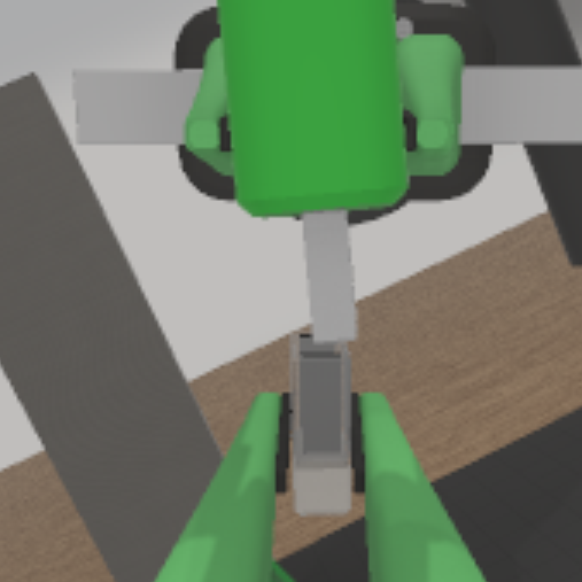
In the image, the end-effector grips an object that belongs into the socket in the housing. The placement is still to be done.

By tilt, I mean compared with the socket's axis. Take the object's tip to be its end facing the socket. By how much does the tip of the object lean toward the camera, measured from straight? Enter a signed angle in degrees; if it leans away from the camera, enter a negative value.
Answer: 10°
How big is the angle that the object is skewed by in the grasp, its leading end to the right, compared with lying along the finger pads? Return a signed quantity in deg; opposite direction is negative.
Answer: 5
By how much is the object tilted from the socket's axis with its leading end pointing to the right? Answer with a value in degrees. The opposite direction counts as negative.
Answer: 5
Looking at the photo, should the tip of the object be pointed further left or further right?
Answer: It should be pointed further left.
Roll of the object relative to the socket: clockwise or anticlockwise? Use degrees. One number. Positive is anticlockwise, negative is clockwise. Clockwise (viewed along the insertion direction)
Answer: -5
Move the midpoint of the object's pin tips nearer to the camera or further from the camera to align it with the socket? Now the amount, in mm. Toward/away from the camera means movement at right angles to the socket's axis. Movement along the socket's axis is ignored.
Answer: Unclear from this view: probably between 30.0 mm further and 40.0 mm further. I'd look again from closer, or from another side.
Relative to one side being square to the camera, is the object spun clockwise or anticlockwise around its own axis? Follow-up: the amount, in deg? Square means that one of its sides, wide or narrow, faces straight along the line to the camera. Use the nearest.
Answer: 2° clockwise
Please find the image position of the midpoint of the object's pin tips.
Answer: [336, 337]
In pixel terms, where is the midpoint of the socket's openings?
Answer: [319, 344]
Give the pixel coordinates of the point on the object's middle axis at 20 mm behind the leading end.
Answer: [324, 203]
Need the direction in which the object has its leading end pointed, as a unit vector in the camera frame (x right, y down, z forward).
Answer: [0.09, 0.99, 0.11]
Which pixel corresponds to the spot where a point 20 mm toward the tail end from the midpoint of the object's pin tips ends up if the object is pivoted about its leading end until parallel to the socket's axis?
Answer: [336, 204]
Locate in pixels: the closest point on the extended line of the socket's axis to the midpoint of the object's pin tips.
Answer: [318, 287]
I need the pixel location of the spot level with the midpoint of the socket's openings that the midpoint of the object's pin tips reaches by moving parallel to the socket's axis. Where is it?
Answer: [336, 406]
